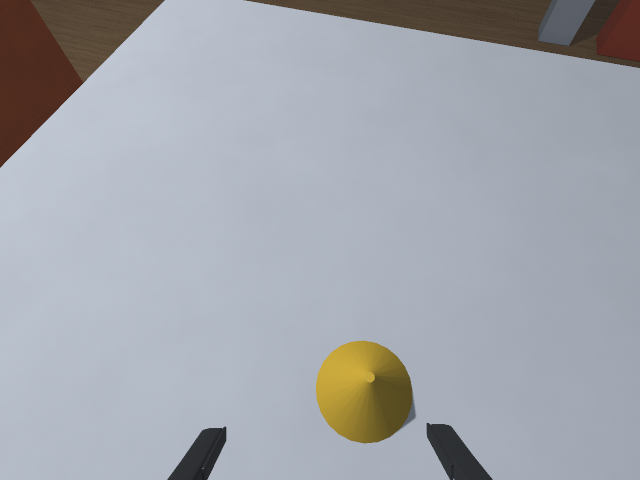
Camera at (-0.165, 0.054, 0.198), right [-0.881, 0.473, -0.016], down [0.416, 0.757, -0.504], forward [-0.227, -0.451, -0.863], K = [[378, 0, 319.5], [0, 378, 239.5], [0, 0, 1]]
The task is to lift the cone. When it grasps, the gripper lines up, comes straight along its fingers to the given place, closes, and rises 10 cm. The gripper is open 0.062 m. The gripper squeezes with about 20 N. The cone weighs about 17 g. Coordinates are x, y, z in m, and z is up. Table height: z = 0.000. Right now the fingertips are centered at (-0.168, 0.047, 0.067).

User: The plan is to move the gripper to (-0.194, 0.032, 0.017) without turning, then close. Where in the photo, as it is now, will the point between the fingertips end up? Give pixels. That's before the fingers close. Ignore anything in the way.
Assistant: (360, 376)

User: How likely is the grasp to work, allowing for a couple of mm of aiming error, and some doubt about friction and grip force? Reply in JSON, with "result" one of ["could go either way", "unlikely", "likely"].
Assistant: {"result": "could go either way"}

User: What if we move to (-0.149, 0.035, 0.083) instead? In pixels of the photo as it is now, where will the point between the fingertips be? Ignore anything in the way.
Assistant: (244, 424)

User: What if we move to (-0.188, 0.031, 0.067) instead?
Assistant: (355, 355)

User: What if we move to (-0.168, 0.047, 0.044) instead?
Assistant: (326, 435)

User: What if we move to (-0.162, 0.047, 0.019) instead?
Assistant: (314, 446)
